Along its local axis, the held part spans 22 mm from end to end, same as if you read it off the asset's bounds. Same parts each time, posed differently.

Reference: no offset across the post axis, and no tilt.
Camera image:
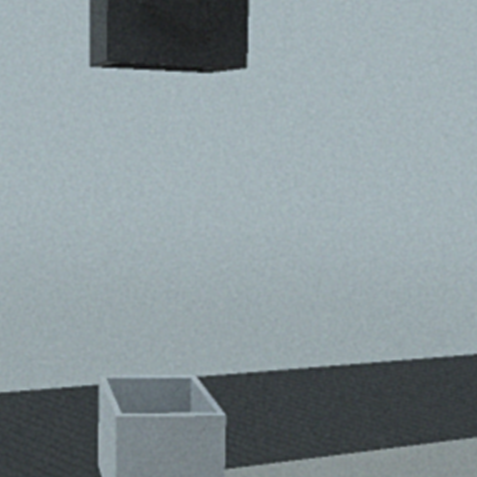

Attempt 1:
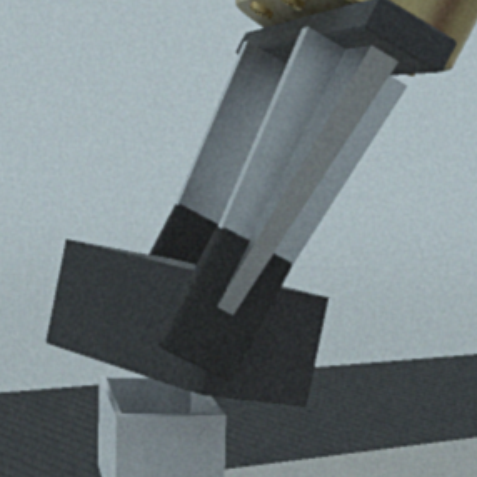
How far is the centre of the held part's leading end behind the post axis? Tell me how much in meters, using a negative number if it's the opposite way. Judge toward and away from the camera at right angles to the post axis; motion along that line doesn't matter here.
-0.016
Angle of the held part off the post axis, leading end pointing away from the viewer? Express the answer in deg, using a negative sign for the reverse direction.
-4
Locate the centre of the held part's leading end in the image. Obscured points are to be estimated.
(172, 374)
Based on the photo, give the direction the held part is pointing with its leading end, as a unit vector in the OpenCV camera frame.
[-0.21, 0.98, 0.07]

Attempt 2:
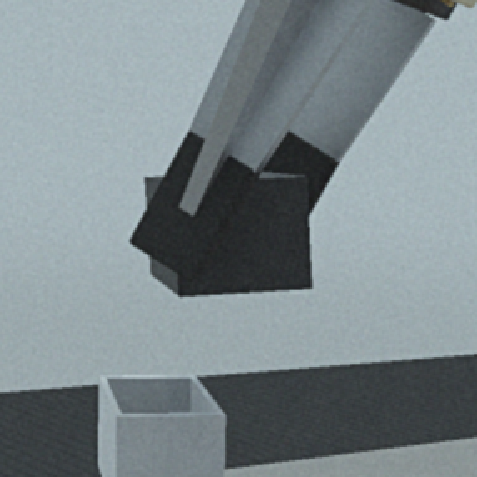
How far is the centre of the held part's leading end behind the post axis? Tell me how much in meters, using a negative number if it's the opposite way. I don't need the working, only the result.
0.001
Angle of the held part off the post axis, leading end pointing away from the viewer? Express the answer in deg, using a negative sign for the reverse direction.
-1
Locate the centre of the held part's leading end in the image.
(226, 282)
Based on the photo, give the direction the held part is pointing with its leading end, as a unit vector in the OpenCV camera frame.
[0.03, 0.99, 0.17]

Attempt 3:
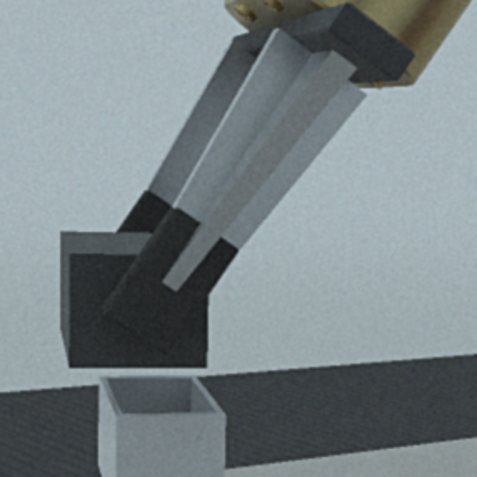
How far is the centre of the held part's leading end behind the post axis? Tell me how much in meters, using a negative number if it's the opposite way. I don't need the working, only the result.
-0.002
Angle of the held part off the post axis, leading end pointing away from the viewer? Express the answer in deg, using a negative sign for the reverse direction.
0
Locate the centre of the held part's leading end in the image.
(129, 348)
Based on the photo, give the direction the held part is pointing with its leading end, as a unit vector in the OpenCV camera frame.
[-0.04, 0.98, 0.17]

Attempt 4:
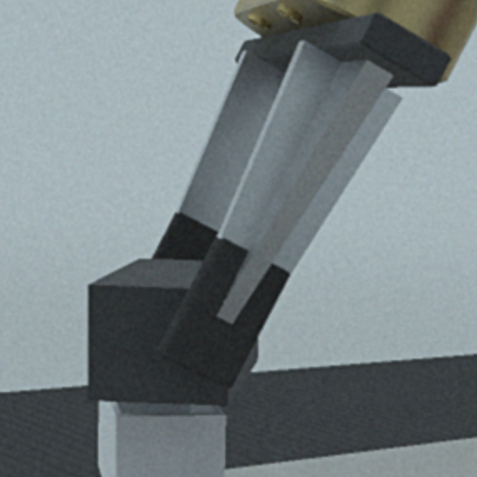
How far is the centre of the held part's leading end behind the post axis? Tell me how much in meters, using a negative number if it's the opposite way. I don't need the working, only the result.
-0.011
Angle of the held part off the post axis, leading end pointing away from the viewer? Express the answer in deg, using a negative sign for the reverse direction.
0
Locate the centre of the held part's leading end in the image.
(179, 380)
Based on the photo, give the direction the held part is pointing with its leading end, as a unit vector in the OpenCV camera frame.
[-0.04, 0.98, 0.17]

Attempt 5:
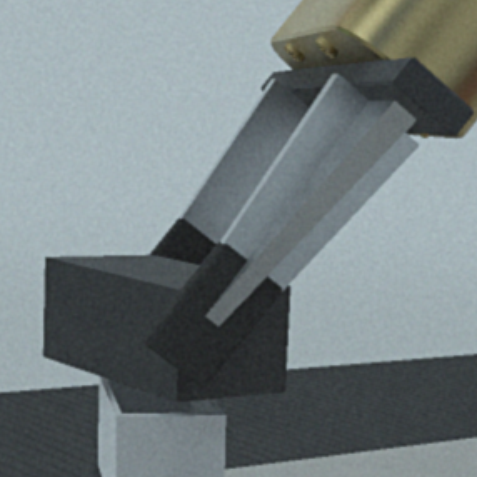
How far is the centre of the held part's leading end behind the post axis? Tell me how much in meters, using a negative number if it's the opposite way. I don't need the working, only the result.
0.000
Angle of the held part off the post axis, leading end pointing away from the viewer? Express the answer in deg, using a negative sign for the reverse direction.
1
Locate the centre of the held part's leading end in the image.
(160, 374)
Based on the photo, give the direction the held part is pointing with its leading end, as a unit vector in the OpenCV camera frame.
[-0.07, 0.98, 0.18]

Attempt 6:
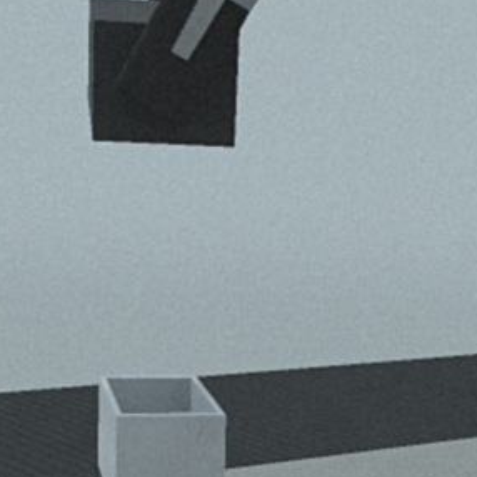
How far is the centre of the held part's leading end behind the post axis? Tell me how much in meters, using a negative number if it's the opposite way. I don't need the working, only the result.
-0.005
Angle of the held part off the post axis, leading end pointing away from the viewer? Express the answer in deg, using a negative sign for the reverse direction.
8
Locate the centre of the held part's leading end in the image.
(156, 122)
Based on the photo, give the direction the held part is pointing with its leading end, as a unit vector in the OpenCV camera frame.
[-0.08, 0.95, 0.30]

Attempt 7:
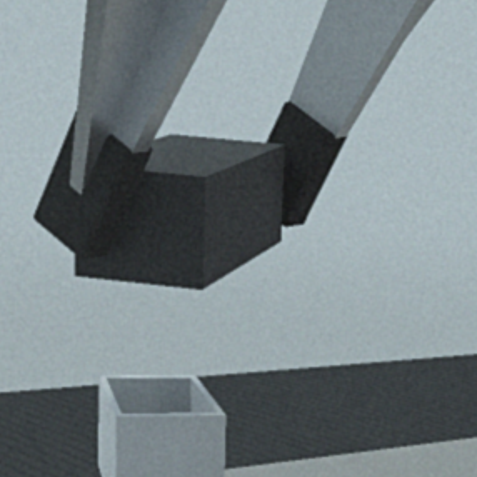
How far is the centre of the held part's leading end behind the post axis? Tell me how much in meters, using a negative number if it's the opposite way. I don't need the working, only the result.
0.001
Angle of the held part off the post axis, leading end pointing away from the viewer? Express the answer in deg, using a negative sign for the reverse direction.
7
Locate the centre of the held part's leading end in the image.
(185, 258)
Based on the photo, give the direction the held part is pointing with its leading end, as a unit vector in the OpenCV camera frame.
[-0.07, 0.96, 0.28]
